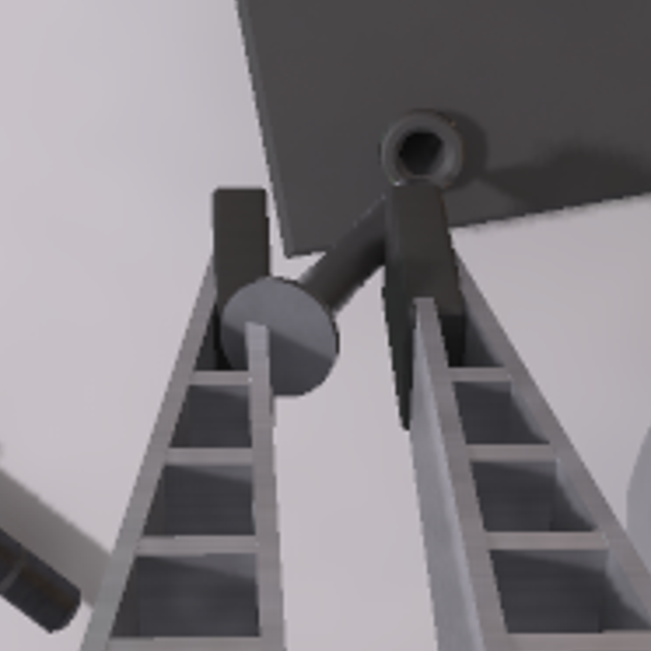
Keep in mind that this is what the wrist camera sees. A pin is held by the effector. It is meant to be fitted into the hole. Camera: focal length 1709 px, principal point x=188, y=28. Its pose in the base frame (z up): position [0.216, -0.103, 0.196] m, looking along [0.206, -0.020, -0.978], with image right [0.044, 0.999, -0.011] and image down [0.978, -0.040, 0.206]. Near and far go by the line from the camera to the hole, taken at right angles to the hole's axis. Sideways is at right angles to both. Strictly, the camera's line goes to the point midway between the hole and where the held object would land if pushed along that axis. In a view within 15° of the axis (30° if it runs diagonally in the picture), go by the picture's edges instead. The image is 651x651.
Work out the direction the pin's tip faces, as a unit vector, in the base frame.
[0.01, 0.38, -0.92]
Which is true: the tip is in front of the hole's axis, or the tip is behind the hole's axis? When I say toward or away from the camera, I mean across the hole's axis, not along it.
behind
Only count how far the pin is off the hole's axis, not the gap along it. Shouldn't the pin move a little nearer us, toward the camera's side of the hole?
Yes
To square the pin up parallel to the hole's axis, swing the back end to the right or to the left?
right
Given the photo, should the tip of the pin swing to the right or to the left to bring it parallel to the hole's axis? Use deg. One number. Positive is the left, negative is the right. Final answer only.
21
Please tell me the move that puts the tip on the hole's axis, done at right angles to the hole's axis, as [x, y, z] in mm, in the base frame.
[-2.3, -0.1, 0.0]
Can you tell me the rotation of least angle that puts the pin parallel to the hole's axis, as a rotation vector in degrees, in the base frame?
[-22, 0, 0]
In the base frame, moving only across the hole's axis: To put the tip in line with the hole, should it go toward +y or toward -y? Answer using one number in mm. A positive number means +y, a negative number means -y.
-0.1
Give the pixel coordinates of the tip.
x=427, y=182
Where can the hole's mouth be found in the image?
x=423, y=155
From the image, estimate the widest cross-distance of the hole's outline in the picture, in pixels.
47 px
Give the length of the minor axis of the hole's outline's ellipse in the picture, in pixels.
45 px
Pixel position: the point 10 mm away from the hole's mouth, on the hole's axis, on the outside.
x=436, y=183
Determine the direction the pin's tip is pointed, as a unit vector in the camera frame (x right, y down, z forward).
[0.39, -0.20, 0.90]
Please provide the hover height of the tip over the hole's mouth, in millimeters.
2.1 mm
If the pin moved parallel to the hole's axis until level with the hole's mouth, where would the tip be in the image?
x=425, y=176
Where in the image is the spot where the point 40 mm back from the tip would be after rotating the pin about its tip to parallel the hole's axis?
x=488, y=325
